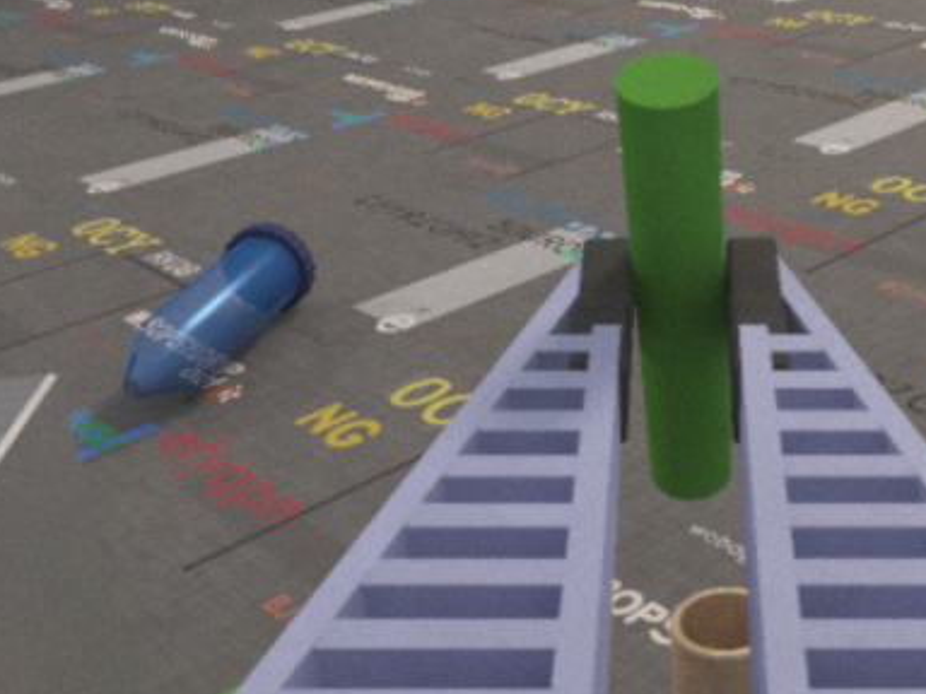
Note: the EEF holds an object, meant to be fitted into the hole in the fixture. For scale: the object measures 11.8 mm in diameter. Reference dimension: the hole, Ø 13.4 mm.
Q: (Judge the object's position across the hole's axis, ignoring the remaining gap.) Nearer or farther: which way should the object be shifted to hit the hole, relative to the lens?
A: Nearer

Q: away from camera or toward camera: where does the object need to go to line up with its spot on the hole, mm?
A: toward camera, 12 mm

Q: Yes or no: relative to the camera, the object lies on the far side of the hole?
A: Yes

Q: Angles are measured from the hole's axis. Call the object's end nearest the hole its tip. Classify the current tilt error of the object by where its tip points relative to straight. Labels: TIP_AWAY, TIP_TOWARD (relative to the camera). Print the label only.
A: TIP_AWAY

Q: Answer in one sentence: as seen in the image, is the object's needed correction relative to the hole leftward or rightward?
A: Its needed correction is rightward.

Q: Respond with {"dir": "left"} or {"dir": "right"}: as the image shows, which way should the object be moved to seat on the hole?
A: {"dir": "right"}
